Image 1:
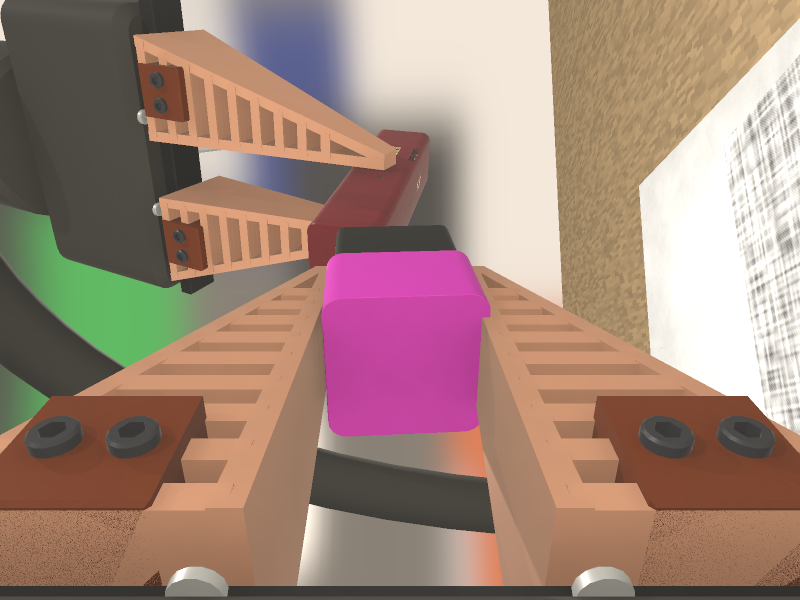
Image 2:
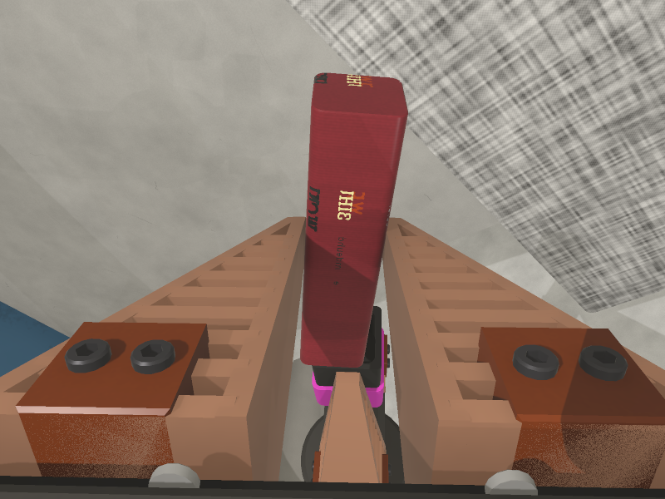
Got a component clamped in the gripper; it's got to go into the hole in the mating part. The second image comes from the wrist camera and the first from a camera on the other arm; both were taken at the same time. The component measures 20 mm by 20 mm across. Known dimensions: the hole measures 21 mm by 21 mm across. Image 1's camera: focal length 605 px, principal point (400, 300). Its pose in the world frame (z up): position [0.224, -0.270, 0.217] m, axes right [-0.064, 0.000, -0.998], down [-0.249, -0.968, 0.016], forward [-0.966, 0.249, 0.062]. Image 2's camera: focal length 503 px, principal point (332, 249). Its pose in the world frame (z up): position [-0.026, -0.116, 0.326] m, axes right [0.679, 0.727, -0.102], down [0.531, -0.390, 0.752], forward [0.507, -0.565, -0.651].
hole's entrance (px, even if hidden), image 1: (393, 277)
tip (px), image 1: (344, 259)
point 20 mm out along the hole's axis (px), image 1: (388, 247)
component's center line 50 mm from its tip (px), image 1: (384, 190)
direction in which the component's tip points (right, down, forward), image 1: [-0.19, 0.52, -0.83]
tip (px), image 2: (332, 341)
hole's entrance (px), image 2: (347, 335)
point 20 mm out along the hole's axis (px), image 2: (345, 310)
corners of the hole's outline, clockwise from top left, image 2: (321, 309), (375, 311), (375, 363), (317, 361)
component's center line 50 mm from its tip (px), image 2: (345, 218)
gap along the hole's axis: 21 mm
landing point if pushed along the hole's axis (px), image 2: (335, 366)
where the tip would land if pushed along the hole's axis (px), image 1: (342, 294)

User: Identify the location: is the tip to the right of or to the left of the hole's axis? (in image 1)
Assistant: left

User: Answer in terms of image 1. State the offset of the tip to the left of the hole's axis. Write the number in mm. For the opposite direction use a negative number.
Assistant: 12

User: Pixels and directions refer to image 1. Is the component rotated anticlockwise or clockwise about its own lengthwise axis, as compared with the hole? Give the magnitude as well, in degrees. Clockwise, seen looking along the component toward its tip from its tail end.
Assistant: anticlockwise, 2 deg

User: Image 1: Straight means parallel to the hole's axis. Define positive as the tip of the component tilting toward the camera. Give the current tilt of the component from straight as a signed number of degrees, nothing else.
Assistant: -6

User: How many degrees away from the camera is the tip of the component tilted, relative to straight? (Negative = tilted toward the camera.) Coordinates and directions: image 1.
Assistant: 6°

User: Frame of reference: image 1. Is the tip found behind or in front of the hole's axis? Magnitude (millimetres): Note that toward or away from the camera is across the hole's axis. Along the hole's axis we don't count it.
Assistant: behind, 4 mm

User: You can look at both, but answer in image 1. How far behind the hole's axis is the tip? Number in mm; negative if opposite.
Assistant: 4

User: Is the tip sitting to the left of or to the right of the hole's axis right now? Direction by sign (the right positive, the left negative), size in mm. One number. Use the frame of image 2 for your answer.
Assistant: -5

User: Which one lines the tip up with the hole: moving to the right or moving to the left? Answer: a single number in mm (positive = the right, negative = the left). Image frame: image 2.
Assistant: 5
